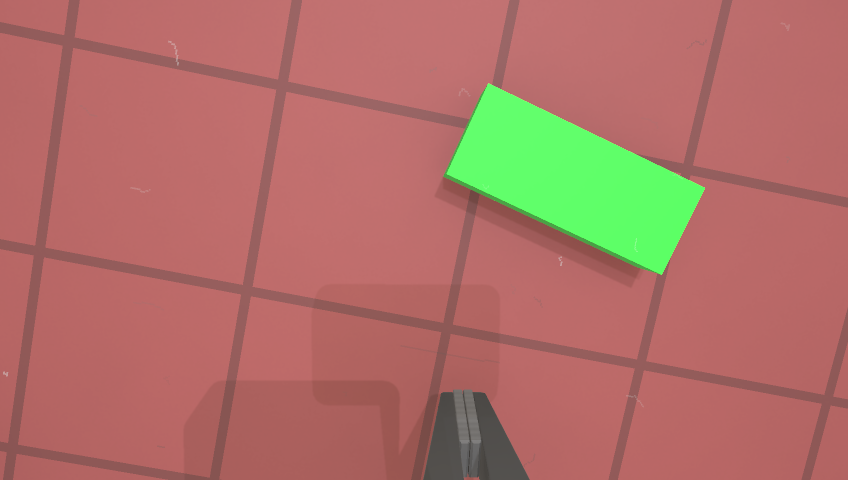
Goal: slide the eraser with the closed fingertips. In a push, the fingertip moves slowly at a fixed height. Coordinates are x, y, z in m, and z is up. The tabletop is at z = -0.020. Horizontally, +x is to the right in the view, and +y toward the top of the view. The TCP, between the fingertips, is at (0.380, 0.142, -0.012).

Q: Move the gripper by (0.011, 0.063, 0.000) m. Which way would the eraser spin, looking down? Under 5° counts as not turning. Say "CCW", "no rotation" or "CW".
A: CW

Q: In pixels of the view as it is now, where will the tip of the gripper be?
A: (507, 150)

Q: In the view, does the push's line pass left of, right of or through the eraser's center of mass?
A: Left of it
